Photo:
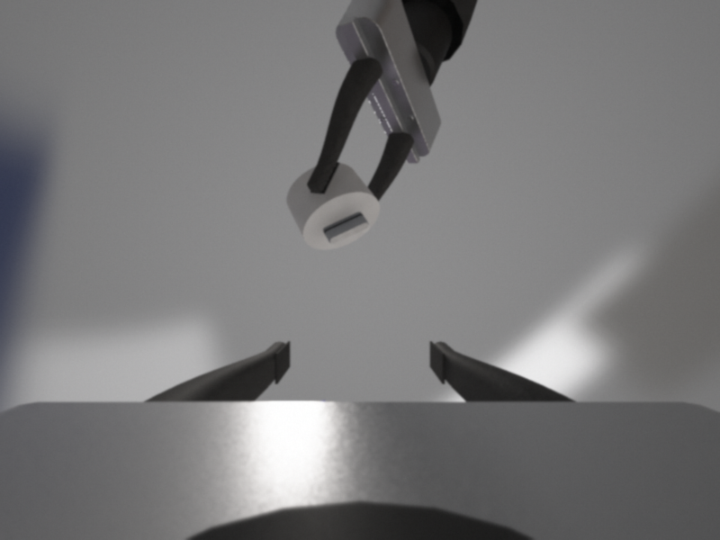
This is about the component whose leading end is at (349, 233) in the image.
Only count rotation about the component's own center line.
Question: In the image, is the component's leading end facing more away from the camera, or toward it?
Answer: toward
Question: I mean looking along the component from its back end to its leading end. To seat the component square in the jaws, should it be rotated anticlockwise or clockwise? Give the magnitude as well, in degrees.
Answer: clockwise, 18.6°
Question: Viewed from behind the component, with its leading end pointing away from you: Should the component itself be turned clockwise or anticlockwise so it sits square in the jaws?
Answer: clockwise
